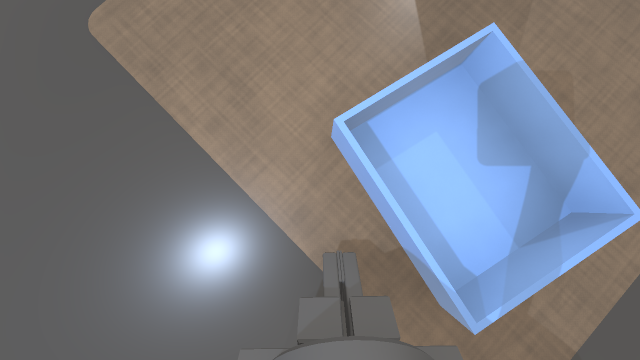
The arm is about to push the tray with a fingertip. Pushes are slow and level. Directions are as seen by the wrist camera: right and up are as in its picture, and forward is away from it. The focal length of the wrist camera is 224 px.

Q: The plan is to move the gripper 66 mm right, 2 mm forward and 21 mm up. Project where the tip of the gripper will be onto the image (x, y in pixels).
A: (445, 224)

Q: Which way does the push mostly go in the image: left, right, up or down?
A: right

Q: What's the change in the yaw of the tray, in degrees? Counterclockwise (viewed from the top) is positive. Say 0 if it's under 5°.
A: 15
